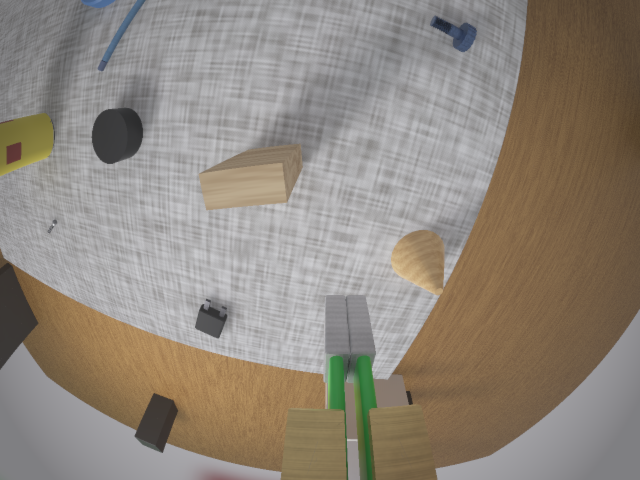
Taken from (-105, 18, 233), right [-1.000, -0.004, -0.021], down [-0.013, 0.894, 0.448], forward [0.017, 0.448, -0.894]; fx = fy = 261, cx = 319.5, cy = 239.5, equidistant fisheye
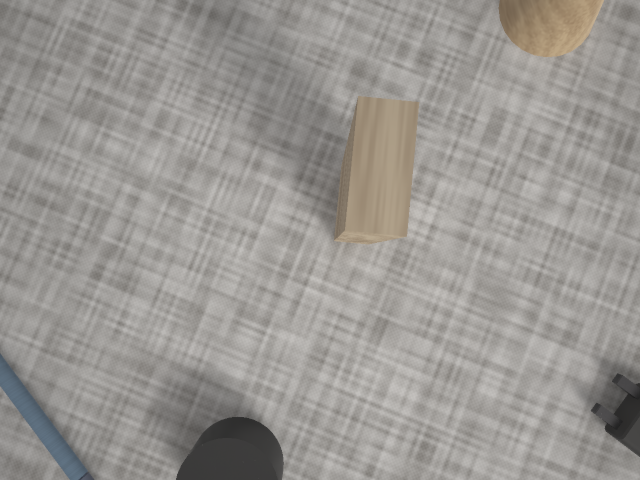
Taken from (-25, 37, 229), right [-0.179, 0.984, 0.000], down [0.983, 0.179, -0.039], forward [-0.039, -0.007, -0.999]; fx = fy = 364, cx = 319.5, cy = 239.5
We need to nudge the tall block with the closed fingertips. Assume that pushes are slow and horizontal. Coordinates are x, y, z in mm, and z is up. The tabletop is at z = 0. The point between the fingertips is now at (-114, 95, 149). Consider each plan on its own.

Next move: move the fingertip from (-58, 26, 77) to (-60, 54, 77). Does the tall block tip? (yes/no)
yes

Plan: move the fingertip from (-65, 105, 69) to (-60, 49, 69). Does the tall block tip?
Yes.

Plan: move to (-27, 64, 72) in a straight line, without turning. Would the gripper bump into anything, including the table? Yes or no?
Yes

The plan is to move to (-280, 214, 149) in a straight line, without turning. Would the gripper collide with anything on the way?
No.

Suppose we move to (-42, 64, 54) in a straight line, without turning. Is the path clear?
No
